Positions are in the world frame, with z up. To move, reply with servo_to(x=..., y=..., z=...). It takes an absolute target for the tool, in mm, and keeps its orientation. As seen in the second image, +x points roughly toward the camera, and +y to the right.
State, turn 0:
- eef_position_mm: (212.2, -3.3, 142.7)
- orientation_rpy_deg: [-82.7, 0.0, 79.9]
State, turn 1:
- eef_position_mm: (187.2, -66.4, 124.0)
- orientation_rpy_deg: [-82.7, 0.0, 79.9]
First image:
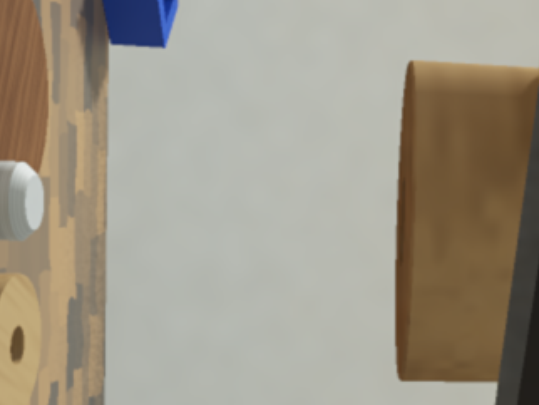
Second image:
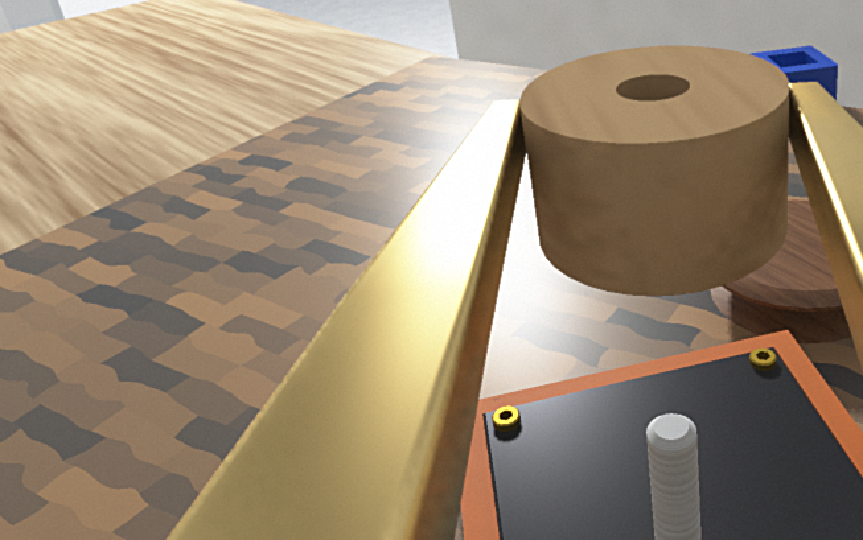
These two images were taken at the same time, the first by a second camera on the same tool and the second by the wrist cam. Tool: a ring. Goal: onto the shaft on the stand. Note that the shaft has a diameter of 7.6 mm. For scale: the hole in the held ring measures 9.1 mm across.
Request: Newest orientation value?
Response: [-82.7, 0.0, 79.9]
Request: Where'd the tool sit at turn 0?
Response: (212.2, -3.3, 142.7)
